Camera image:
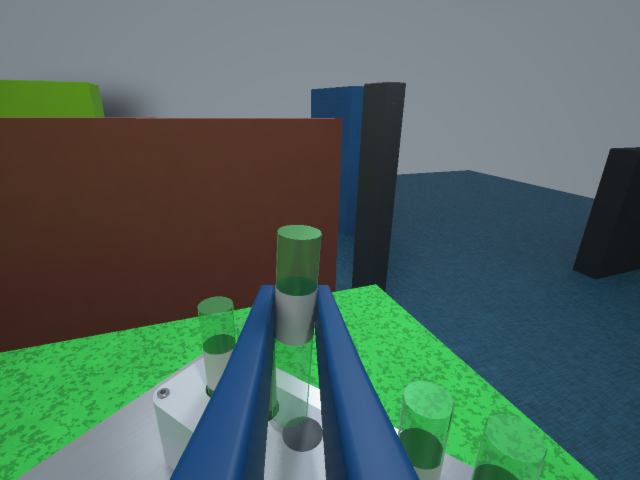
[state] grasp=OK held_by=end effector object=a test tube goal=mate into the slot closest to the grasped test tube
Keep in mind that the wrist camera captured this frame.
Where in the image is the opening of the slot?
(302, 433)

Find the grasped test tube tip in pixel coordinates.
(289, 414)

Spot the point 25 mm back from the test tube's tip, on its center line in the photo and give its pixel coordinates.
(292, 365)

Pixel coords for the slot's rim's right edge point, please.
(322, 432)

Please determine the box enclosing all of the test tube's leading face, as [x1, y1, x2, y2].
[273, 402, 305, 428]

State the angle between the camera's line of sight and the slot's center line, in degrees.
40

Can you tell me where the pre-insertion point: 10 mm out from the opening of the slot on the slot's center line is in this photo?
(302, 414)

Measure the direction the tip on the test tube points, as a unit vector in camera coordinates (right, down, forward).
[-0.07, 0.93, 0.37]

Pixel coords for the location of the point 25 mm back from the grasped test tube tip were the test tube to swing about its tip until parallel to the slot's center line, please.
(288, 365)

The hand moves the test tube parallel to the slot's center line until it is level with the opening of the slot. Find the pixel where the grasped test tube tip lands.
(289, 423)

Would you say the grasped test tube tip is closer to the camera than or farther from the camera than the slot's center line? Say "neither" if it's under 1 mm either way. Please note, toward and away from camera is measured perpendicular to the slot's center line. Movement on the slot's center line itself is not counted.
Farther

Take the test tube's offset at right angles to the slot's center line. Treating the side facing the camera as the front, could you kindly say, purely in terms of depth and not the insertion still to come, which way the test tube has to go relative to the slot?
Toward the front

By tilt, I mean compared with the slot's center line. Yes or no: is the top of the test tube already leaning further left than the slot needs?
no

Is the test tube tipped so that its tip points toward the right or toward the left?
Its tip points toward the left.

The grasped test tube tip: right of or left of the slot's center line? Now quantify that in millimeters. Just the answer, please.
5.1 mm left

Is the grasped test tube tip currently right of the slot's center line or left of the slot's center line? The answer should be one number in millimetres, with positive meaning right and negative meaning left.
-5.1
